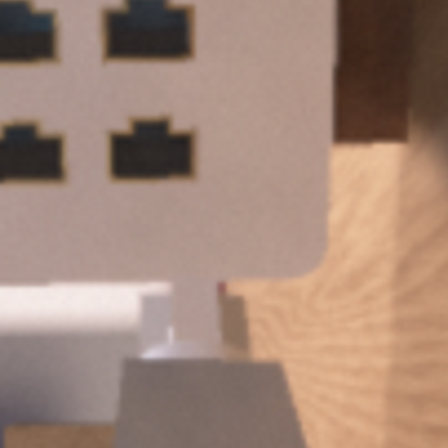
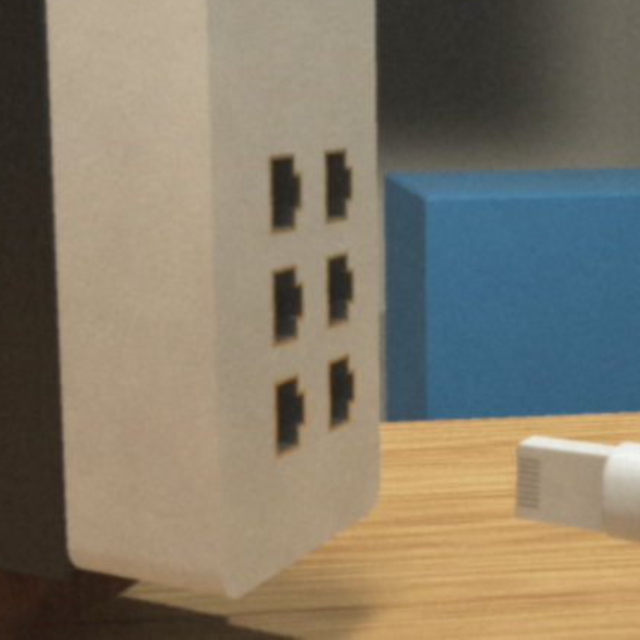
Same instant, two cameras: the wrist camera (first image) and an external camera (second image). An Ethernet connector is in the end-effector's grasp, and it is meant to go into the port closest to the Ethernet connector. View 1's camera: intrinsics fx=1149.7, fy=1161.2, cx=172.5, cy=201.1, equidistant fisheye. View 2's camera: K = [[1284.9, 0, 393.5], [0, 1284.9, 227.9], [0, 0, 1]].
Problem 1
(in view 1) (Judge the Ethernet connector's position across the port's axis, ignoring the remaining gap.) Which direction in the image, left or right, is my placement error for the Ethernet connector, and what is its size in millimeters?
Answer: Right, 4.8 mm
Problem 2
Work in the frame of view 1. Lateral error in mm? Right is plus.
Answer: 4.8 mm
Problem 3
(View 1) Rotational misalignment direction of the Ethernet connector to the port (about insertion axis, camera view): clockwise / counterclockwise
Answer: clockwise
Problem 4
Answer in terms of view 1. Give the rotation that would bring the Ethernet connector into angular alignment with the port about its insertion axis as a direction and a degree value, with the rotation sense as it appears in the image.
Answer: anticlockwise 3 deg
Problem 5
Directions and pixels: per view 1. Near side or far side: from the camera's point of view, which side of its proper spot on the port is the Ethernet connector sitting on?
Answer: Far side
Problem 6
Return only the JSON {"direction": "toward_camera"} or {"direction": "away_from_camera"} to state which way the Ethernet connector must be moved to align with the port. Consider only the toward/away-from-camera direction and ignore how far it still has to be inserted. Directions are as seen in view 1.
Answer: {"direction": "toward_camera"}
